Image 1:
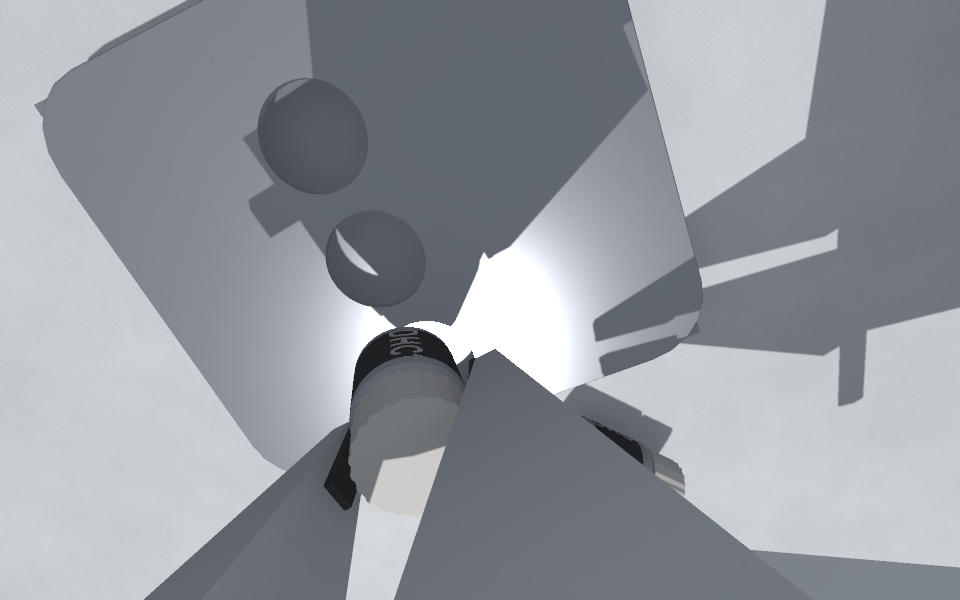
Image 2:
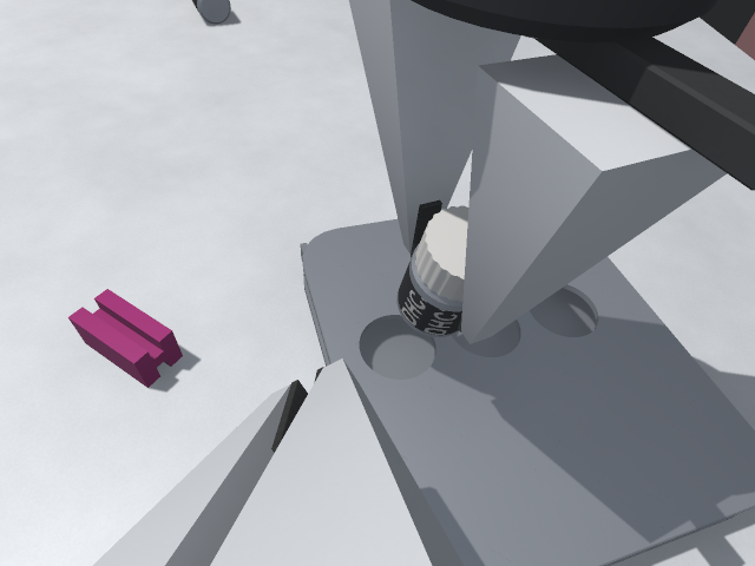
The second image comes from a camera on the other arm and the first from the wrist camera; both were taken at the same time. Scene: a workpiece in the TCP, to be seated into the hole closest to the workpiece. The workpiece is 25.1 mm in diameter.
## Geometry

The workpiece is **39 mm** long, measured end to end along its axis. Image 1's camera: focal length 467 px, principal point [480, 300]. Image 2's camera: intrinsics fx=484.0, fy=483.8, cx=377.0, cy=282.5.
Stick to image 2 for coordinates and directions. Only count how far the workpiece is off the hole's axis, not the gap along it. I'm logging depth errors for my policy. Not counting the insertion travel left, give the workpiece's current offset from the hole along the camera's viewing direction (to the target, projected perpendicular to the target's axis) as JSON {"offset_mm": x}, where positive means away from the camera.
{"offset_mm": 5}
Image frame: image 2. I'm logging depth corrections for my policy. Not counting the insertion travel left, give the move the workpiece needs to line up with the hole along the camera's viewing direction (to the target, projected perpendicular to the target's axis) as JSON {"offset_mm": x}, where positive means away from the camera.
{"offset_mm": -5}
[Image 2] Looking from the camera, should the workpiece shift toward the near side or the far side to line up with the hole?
Near side
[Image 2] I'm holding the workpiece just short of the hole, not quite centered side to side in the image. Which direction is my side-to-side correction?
Leftward.
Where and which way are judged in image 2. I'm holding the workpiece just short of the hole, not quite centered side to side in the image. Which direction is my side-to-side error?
Rightward.
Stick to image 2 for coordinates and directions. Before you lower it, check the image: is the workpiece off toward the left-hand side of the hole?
No
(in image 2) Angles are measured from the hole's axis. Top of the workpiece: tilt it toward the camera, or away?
Away
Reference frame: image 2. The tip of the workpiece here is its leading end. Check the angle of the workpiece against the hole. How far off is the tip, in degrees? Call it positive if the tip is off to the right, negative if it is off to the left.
-7°
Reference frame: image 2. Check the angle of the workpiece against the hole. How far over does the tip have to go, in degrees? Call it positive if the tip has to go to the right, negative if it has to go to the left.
+7°
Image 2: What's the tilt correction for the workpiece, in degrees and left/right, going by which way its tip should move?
7° right
